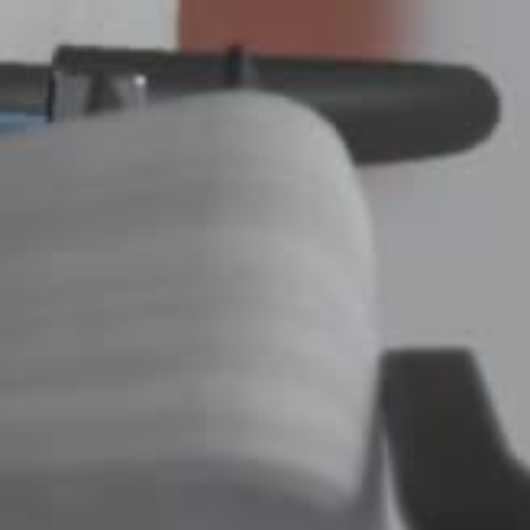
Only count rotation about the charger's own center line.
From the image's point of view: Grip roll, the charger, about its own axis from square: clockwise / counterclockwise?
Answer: Counterclockwise
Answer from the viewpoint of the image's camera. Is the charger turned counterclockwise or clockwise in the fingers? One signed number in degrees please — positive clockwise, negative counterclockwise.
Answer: -14
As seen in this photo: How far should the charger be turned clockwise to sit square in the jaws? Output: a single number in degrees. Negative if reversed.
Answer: +14
